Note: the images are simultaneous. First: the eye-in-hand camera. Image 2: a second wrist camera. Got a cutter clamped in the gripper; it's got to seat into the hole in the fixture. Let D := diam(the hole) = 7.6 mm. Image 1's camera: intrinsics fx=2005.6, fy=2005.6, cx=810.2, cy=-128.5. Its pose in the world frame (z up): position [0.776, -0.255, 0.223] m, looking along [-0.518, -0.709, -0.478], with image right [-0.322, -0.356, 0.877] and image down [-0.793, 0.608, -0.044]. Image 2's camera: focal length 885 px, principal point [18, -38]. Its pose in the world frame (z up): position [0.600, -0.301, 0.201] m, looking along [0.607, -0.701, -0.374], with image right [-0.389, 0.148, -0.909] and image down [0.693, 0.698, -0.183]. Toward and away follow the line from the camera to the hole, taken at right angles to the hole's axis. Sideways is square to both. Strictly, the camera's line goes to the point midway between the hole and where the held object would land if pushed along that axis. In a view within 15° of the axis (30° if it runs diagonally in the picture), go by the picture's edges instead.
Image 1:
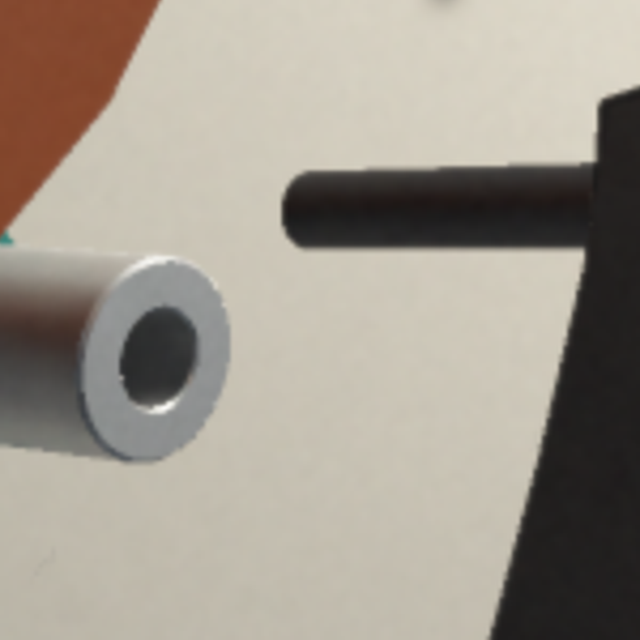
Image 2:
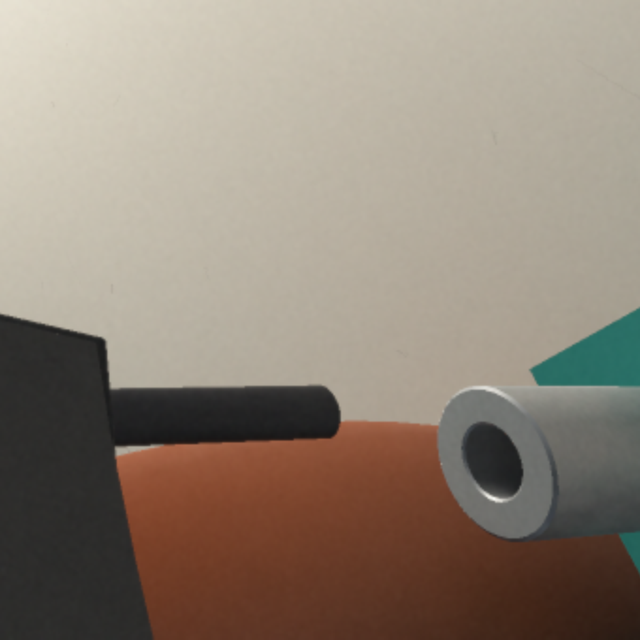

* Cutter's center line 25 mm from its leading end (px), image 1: [566, 206]

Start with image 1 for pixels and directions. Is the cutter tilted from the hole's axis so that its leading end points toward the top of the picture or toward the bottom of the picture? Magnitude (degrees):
Down, 3 degrees

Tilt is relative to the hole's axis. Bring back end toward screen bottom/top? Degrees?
Toward screen bottom, 3°
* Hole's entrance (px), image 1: [160, 359]
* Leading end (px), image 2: [327, 411]
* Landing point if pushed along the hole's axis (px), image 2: [410, 410]
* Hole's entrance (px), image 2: [491, 461]
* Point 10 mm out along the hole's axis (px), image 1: [255, 368]
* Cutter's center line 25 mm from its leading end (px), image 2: [148, 416]
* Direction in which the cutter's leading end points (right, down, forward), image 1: [-0.86, 0.10, 0.50]
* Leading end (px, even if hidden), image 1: [303, 210]
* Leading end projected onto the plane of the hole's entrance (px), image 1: [172, 203]
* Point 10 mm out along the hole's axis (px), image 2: [428, 463]

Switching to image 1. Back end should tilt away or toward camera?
away
